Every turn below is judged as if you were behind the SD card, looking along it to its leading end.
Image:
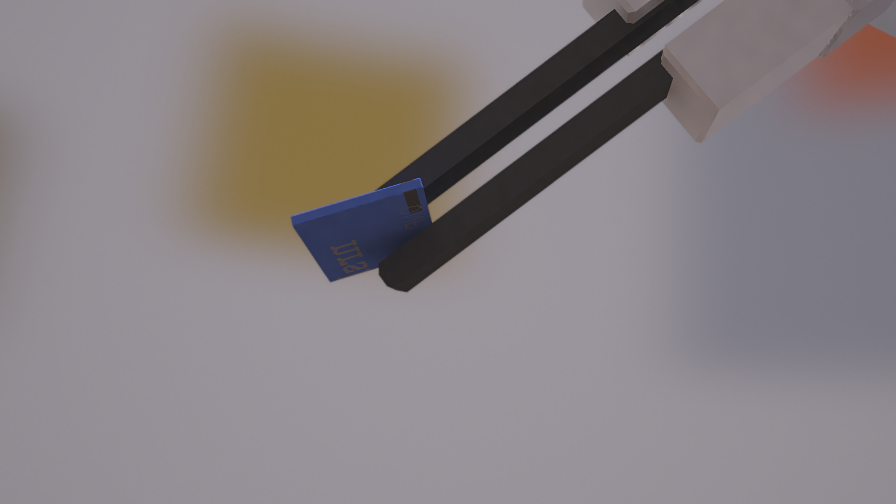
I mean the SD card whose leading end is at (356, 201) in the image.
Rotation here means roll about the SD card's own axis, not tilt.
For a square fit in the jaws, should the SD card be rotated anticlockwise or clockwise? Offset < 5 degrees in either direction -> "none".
Clockwise
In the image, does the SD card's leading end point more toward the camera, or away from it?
Toward
